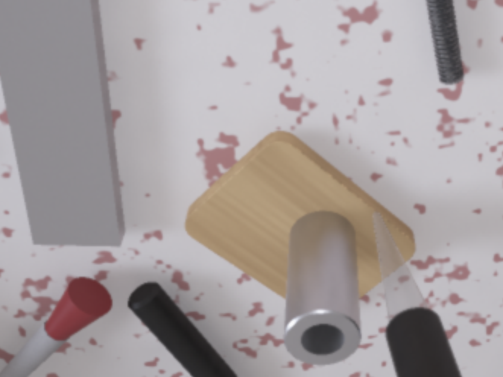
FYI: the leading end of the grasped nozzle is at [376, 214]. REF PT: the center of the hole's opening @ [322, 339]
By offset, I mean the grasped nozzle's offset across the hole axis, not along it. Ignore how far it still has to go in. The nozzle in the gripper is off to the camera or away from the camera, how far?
To the camera, 33 mm.

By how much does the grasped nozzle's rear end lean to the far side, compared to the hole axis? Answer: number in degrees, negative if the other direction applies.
0

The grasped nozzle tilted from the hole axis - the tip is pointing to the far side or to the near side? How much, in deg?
0°

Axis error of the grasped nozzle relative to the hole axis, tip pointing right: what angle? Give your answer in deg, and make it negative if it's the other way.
-8

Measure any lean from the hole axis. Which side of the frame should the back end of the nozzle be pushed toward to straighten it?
Left

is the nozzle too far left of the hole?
no
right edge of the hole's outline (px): [344, 338]
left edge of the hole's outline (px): [300, 341]
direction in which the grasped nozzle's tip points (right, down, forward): [-0.26, -0.55, 0.80]
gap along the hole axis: 0.1 cm
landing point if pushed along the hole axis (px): [375, 211]
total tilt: 8°
